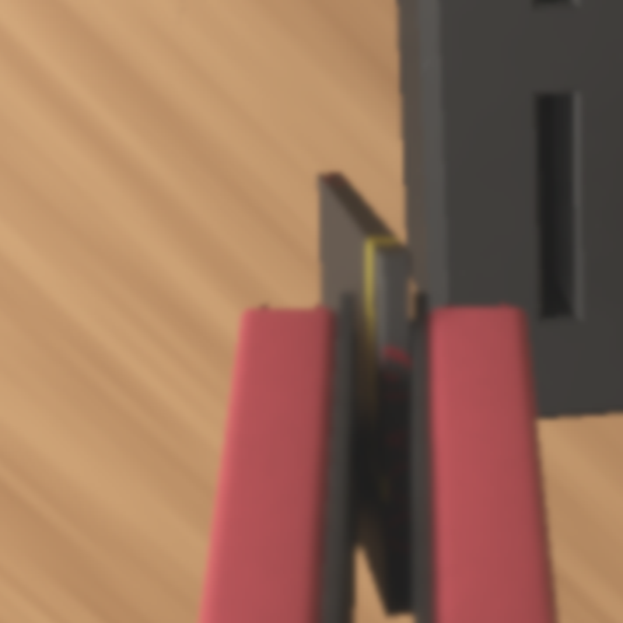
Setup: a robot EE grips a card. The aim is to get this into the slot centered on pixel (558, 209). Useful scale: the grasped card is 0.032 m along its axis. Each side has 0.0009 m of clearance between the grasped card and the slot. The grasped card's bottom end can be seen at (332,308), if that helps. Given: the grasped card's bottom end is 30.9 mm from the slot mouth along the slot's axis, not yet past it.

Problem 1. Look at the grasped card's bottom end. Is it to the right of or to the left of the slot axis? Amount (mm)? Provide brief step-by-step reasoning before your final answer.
Leading end at (332,308), slot at (558,209)
Gap along the axis ≈ 30.9 mm
Pushed straight in, it lands at (323,203)
Its miss has a component of 219.0 px to the left
Scale that way ≈ 9.14 px/mm
Offset = 219.0 / 9.14 = 24.0 mm
=> left, 24.0 mm
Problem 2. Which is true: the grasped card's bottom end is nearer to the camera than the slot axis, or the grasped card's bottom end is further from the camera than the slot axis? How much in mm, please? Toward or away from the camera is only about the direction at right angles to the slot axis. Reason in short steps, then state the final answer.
Leading end at (332,308), slot at (558,209)
Gap along the axis ≈ 30.9 mm
Pushed straight in, it lands at (323,203)
Its miss has a component of 87.6 px nearer to the camera
Scale that way ≈ 8.72 px/mm
Offset = 87.6 / 8.72 = 10.0 mm
=> nearer, 10.0 mm
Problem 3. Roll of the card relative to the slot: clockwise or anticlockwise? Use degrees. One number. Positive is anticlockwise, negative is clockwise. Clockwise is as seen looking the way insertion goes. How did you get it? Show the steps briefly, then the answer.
Across its leading end, its midline runs from (320,309) to (344,308)
Matched to the slot, that would run from (320,310) to (344,307)
So it's rolled about 2° clockwise
=> -2
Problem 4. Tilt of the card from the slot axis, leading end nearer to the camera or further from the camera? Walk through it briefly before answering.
If it were straight, the card would be seen about 21° from end-on
It's seen about 17° from end-on
Its tail end leans 21 - 17 = 4° nearer to the camera, so its leading end points further from the camera
=> further
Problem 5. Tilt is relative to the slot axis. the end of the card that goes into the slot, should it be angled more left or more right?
right
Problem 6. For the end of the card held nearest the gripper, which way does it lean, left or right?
right
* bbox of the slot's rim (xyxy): [539, 94, 577, 320]
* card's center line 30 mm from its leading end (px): (393,427)
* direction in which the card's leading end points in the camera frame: [-0.18, -0.09, 0.98]
